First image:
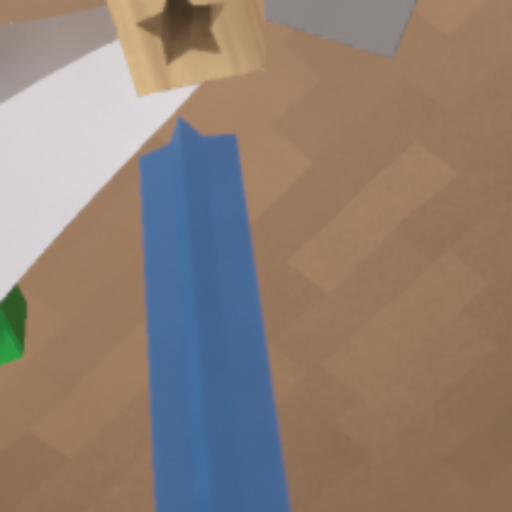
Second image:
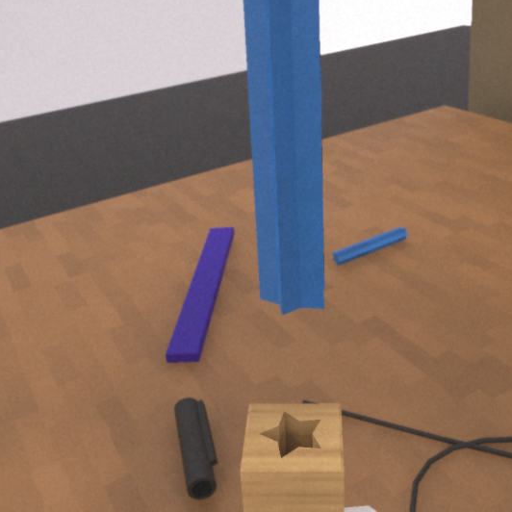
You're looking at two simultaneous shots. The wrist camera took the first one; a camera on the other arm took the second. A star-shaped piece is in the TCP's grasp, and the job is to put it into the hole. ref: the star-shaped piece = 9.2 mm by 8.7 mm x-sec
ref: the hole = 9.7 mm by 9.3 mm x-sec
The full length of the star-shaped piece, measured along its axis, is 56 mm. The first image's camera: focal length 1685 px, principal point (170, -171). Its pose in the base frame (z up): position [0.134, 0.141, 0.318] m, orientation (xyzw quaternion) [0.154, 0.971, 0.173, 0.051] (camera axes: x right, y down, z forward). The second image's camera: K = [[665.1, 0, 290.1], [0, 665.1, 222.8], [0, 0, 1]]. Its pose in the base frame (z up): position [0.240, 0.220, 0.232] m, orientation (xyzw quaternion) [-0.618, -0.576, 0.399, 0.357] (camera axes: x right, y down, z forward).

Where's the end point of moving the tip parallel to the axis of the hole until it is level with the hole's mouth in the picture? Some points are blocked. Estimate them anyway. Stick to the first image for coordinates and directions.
(196, 33)
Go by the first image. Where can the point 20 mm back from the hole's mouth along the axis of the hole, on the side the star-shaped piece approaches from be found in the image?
(178, 135)
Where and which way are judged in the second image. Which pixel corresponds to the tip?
(295, 298)
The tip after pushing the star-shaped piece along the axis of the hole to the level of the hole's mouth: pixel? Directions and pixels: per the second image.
(300, 428)
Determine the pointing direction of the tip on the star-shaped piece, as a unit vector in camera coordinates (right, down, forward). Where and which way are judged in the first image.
[-0.04, -0.37, 0.93]
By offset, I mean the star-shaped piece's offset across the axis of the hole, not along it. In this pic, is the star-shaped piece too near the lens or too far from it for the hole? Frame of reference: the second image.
Too far
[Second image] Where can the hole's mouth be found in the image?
(293, 433)
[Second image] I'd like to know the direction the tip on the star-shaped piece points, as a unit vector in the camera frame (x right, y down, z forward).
[0.03, 0.93, 0.36]
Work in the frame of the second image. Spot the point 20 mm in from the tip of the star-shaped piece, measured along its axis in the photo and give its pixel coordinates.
(290, 155)
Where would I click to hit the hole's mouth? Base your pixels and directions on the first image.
(183, 26)
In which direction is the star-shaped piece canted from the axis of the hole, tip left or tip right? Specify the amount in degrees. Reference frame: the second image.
0 deg
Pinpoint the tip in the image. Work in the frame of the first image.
(191, 158)
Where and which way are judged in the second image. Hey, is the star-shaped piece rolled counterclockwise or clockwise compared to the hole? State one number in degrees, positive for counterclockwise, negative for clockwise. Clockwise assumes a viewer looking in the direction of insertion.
-1
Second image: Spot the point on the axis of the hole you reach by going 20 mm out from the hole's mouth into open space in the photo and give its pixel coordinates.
(288, 320)
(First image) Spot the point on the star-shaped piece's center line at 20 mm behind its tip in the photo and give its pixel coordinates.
(204, 297)
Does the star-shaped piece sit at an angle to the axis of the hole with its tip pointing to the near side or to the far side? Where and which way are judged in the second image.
near side
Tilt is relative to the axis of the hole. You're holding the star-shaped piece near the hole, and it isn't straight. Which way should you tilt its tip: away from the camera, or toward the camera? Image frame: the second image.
away
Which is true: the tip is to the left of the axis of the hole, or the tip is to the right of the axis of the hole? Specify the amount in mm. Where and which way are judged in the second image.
1.1 mm right
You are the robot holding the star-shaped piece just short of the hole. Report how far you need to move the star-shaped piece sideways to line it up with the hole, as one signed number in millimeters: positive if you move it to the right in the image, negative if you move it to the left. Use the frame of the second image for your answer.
-1.1 mm
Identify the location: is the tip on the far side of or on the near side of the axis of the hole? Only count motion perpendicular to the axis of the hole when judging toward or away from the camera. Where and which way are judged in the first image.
far side
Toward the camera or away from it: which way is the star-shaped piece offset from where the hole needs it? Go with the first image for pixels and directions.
Away
